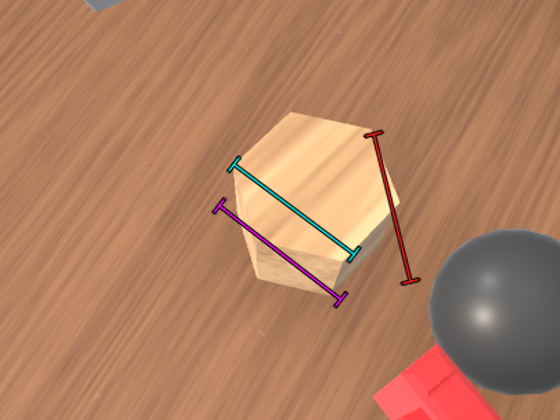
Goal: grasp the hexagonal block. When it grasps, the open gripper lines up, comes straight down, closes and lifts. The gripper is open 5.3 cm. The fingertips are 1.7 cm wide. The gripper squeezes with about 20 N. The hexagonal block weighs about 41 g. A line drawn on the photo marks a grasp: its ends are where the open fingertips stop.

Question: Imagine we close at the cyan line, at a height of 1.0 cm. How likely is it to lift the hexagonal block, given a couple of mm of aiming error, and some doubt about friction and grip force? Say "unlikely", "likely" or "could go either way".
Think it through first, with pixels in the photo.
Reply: Open fingertips: (233, 164) and (354, 254)
Way in: a finger hits the hexagonal block at (350, 244).
Answer: unlikely
